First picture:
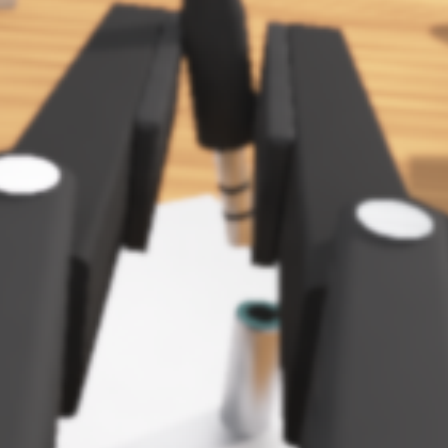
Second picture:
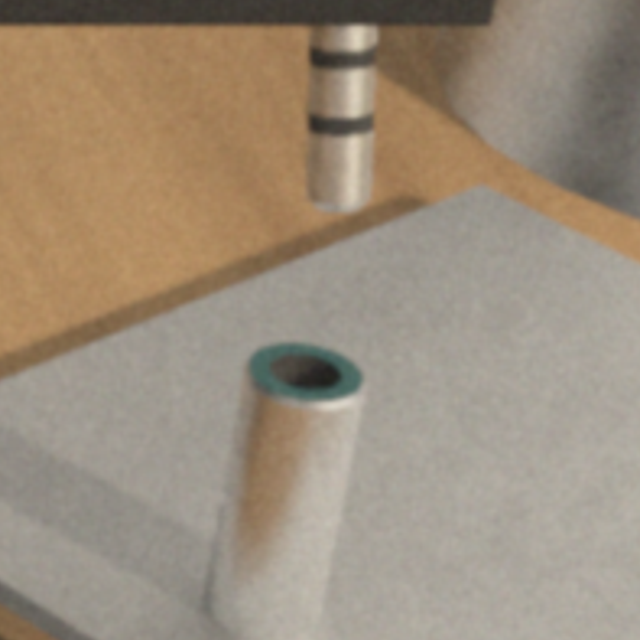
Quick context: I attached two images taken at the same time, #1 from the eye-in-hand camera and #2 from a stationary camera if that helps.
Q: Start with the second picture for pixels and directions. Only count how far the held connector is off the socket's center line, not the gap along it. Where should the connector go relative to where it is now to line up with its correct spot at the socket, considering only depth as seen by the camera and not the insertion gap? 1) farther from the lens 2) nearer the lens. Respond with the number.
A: 2
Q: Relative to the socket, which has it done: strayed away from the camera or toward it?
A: away
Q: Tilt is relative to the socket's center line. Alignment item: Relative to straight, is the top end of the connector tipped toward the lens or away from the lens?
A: The top end is tipped 11° away from the lens.
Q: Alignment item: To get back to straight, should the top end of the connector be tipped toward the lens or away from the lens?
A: The top end should be tipped 11° toward the lens.
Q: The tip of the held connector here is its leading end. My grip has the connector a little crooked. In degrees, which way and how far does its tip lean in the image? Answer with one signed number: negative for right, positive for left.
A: -9°
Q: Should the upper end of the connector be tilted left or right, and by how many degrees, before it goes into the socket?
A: Right, 9 degrees
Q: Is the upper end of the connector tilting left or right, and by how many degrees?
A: Left, 9 degrees
